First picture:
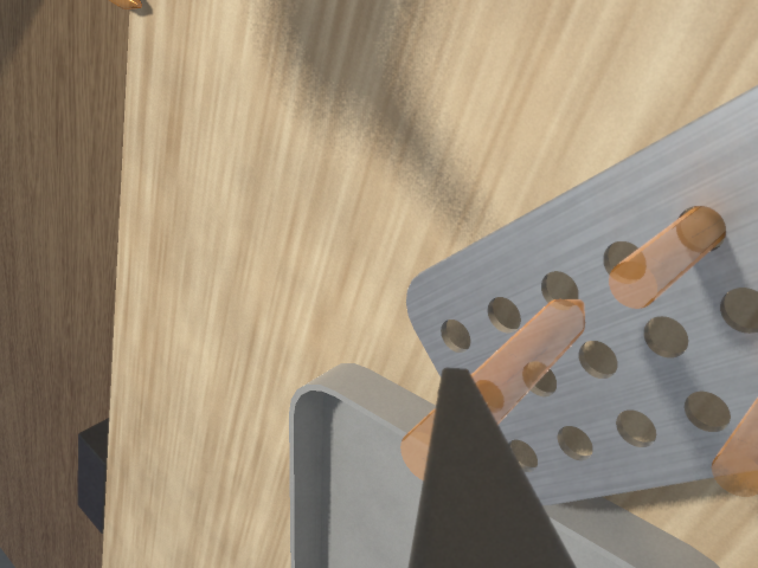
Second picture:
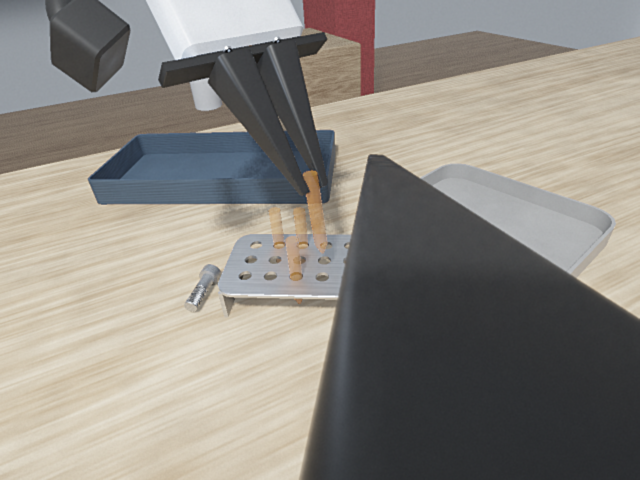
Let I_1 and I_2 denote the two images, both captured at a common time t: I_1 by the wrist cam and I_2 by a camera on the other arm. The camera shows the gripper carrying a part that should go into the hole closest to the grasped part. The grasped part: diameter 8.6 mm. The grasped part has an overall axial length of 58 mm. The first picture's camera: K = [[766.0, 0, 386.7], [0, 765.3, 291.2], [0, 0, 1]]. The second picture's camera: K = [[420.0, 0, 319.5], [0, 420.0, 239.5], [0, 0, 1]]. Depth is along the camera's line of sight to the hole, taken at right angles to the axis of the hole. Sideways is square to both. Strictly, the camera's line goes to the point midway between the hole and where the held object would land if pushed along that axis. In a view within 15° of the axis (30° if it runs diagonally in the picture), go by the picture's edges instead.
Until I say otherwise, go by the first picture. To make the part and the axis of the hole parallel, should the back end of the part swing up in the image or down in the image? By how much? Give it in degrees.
up, 4°

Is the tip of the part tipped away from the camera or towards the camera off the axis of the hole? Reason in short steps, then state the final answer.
Tip at (579, 304)
50 mm back along its center line: (453, 430)
If it were straight, that would be at (427, 421)
The difference has a component of 14.3 px towards the camera
At about 4.26 px/mm, that's 14.3 / 4.26 = 3.4 mm
Its back end leans asin(3.4 / 50) = 4° that way, so its tip points away from the camera
Answer: away

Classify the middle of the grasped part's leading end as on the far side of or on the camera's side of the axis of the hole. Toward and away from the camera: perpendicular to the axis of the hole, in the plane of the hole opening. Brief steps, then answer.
The first picture: tip at (579, 304), hole at (624, 262)
The second picture: tip at (322, 252), hole at (322, 276)
Let g be the gap along the axis, d the offset away from the first picture's camera, and s the offset downward in the first picture
s ≈ 1.2 mm
In the first picture it looks 11.8 mm out along the axis: 0.52 g + 0.85 d - 0.01 s = 11.8
In the second picture it looks 16.2 mm out along the axis: 0.76 g + 0.05 d + 0.65 s = 16.2
Solving: g = 20.2 mm, d = 1.5 mm
Answer: far side

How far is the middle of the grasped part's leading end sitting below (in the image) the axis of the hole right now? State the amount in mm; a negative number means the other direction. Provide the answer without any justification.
1.2

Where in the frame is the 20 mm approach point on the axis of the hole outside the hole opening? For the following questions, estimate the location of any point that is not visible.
(580, 295)

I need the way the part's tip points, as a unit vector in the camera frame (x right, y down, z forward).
[0.57, -0.37, 0.74]

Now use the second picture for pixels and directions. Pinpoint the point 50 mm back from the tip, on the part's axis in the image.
(312, 185)

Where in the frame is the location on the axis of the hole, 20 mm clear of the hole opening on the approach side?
(320, 254)

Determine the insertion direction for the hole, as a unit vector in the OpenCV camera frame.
[0.06, 0.81, 0.58]

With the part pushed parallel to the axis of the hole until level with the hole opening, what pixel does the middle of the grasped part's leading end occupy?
(324, 275)

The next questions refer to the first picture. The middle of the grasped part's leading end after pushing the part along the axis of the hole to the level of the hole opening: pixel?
(623, 270)
